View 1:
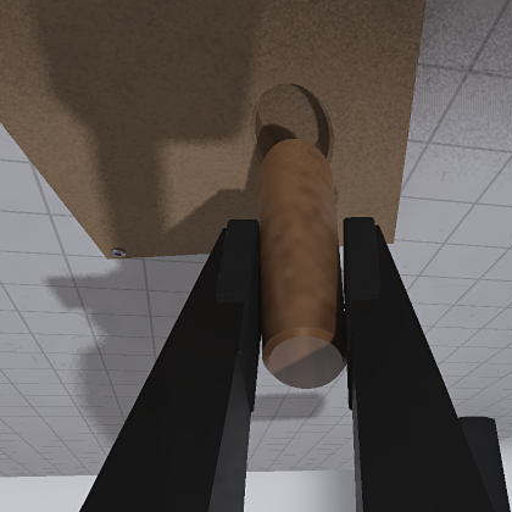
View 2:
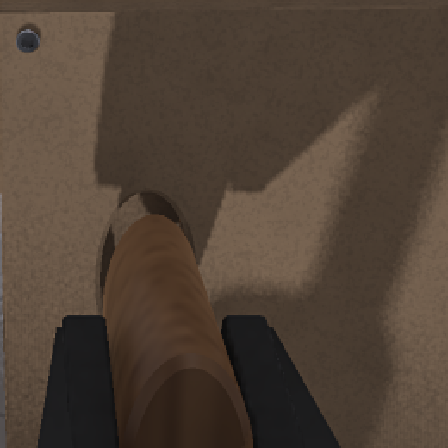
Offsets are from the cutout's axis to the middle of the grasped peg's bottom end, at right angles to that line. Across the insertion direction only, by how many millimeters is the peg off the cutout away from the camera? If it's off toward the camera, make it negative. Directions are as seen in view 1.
+1.5 mm

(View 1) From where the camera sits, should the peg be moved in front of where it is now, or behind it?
in front

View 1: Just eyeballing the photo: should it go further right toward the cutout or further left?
It should go further left.

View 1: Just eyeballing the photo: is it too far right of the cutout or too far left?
It's too far right.

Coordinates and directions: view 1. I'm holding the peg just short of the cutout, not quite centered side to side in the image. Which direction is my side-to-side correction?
Leftward.
